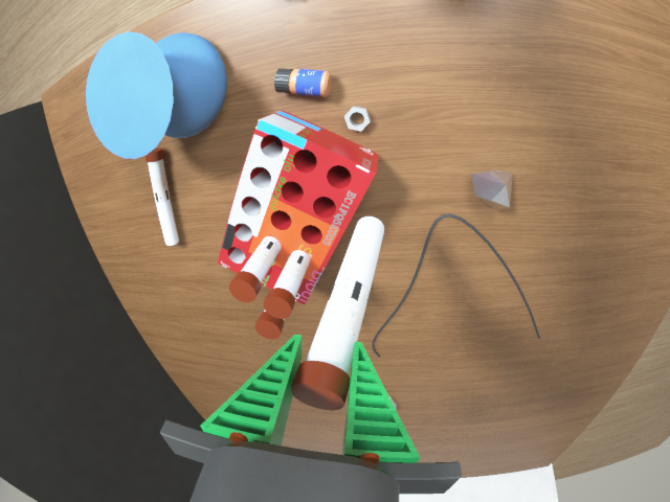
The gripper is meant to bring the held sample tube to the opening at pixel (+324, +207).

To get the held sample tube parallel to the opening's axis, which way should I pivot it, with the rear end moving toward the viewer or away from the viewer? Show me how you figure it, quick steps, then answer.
If it were straight, the held sample tube would be seen about 28° from end-on
It's seen about 35° from end-on
Its rear end leans 35 - 28 = 7° away from the viewer, so its leading end points toward the viewer
Answer: toward

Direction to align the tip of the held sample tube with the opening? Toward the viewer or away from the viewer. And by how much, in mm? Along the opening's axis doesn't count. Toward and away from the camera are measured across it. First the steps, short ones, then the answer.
Leading end at (370, 227), opening at (324, 207)
Gap along the axis ≈ 44.4 mm
Pushed straight in, it lands at (374, 200)
Its miss has a component of 21.8 px toward the viewer
Scale that way ≈ 1.17 px/mm
Offset = 21.8 / 1.17 = 18.6 mm
Answer: away, 18.6 mm

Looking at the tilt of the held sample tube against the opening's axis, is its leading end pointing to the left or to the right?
right

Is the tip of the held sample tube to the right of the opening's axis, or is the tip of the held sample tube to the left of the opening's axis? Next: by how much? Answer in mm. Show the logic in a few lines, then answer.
Leading end at (370, 227), opening at (324, 207)
Gap along the axis ≈ 44.4 mm
Pushed straight in, it lands at (374, 200)
Its miss has a component of 45.8 px to the right
Scale that way ≈ 1.29 px/mm
Offset = 45.8 / 1.29 = 35.5 mm
Answer: right, 35.5 mm
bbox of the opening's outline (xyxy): [312, 196, 336, 217]
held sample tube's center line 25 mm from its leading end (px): (363, 251)
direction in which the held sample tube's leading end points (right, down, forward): [0.25, -0.60, 0.76]
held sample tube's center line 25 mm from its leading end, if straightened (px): (367, 248)
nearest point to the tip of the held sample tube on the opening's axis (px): (311, 234)
